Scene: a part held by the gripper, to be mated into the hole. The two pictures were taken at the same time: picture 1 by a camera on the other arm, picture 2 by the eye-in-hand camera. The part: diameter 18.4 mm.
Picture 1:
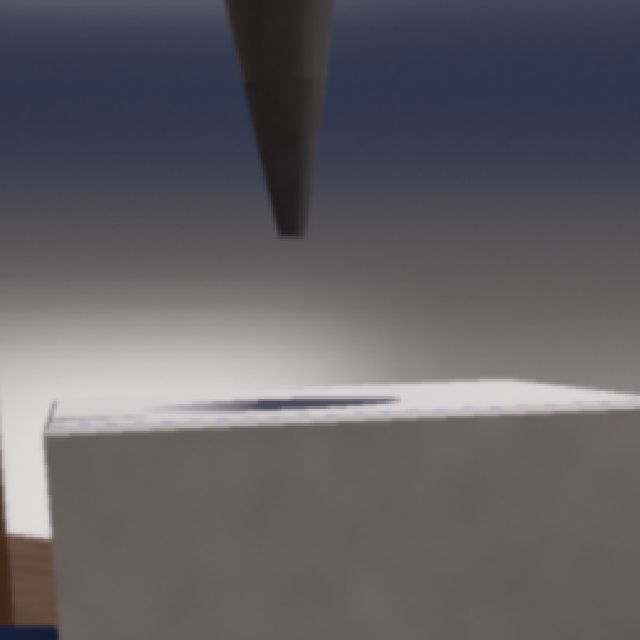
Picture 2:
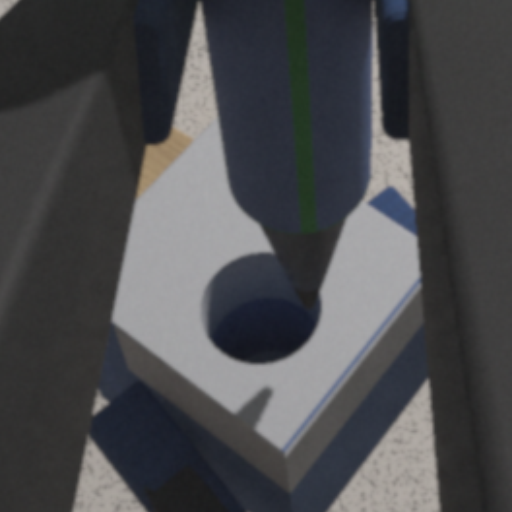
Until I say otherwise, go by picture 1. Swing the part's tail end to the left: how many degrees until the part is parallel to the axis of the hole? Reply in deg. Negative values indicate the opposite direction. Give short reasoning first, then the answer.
Leading end at (292, 237)
10 mm back along its center line: (284, 81)
If it were straight, that would be at (284, 81)
The difference has a component of 0.0 px to the right
At about 15.06 px/mm, that's 0.0 / 15.06 = 0.0 mm
Its tail end leans asin(0.0 / 10) = 0° that way
=> 0
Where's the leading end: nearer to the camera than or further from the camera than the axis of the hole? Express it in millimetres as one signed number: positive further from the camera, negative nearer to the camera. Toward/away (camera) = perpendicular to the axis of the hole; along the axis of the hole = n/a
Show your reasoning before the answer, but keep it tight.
Picture 1: leading end at (292, 237), hole at (272, 404)
Picture 2: leading end at (309, 303), hole at (261, 307)
Let g be the gap along the axis, d the offset away from picture 1's camera, and s the offset to the right in picture 1
s ≈ 2.0 mm
In picture 1 it looks 11.1 mm out along the axis: 1.0 g + 0.05 d = 11.1
In picture 2 it looks -0.6 mm out along the axis: 0.42 g + 0.72 d + 0.55 s = -0.6
Solving: g = 11.6 mm, d = -9.1 mm
=> -9.1
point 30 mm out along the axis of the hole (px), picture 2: (248, 216)
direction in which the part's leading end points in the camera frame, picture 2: [-0.01, 0.59, 0.80]
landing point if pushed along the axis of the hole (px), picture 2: (311, 335)
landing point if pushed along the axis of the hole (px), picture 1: (300, 409)
